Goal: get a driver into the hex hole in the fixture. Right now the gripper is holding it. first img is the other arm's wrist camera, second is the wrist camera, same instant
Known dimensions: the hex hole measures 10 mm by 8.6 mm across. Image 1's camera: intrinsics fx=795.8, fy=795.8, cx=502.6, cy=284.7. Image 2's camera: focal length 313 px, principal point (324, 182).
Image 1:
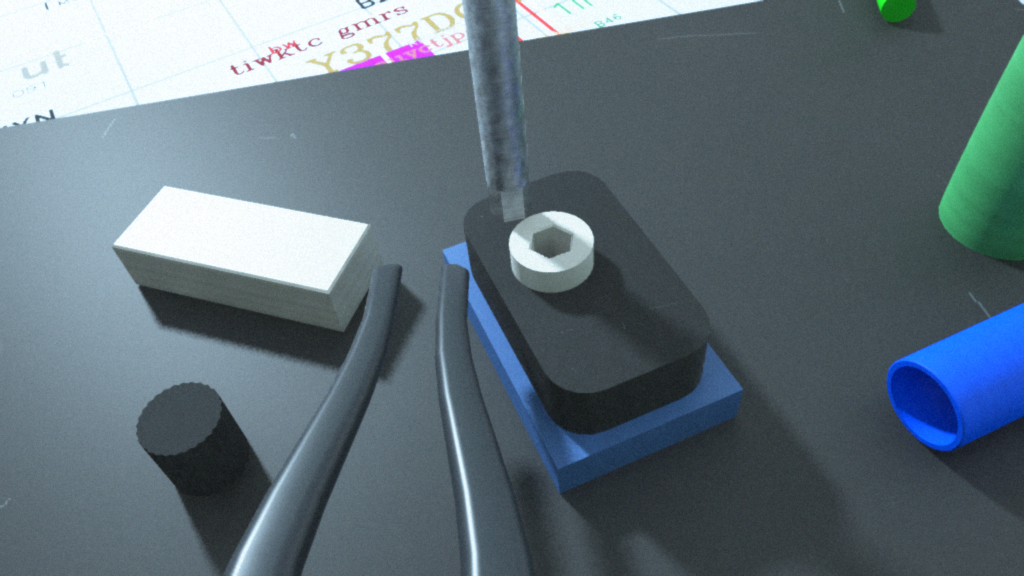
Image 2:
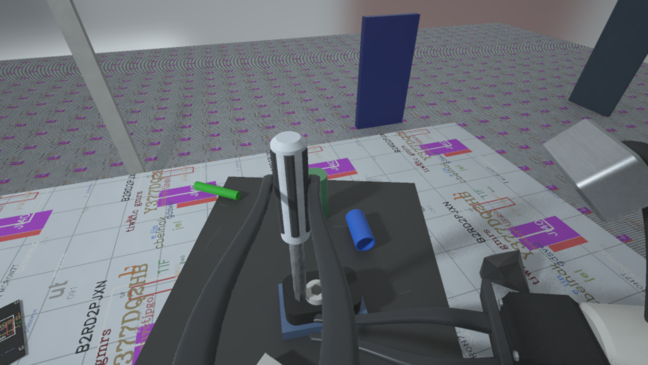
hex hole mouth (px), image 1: (551, 240)
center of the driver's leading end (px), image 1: (511, 209)
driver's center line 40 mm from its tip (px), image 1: (495, 59)
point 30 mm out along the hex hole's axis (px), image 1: (544, 132)
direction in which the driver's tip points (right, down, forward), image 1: [0.09, 0.66, 0.75]
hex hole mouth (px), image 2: (316, 289)
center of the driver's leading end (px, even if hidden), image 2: (300, 296)
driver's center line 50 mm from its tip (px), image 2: (297, 254)
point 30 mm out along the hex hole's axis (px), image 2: (316, 265)
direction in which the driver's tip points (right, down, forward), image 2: [0.00, 0.79, 0.61]
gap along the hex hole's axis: 0.1 mm
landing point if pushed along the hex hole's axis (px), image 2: (300, 296)
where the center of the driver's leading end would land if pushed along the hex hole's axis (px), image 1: (511, 210)

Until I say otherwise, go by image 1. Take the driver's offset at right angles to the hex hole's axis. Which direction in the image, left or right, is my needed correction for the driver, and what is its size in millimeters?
Right, 8.4 mm

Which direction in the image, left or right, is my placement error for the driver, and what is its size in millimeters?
Left, 8.4 mm

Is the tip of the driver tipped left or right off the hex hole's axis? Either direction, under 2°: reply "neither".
neither

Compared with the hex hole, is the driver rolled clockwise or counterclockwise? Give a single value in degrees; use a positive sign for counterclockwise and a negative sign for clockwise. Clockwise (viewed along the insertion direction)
-12.3

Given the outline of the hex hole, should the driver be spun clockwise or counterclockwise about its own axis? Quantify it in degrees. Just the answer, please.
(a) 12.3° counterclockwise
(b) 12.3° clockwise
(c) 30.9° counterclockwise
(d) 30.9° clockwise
a

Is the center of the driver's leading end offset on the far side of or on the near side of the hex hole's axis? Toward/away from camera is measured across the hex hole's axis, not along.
far side

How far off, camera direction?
10.9 mm too far from the camera.
